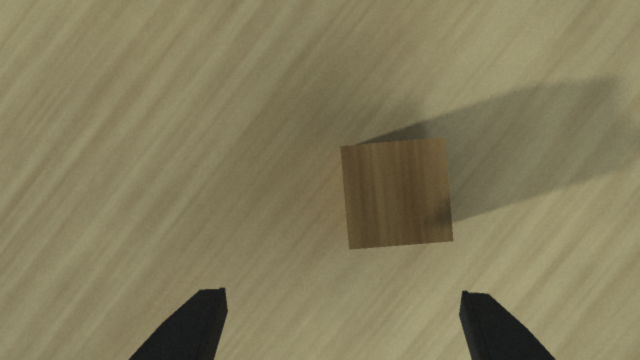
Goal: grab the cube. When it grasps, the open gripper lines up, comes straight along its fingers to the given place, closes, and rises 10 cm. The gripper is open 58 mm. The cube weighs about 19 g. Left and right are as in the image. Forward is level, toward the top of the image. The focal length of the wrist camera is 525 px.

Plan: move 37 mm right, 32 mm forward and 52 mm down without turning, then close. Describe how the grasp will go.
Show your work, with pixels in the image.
Open fingertips: (365, 171) and (536, 171)
Their height above the table: 9 mm
Way in: a finger hits the cube at (367, 220).
Answer: A finger hits the cube on the way in.
